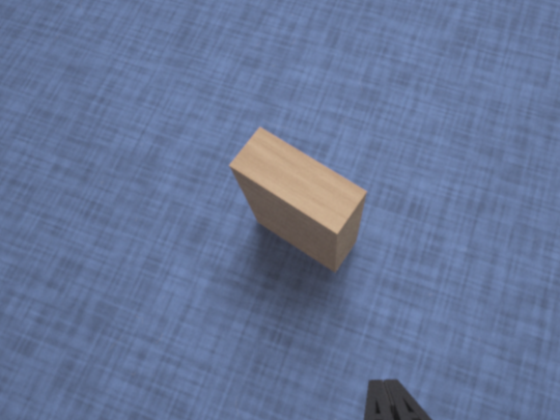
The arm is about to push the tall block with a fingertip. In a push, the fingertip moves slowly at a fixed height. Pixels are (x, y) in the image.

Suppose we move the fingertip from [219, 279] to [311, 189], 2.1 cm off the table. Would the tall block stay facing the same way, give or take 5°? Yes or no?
No
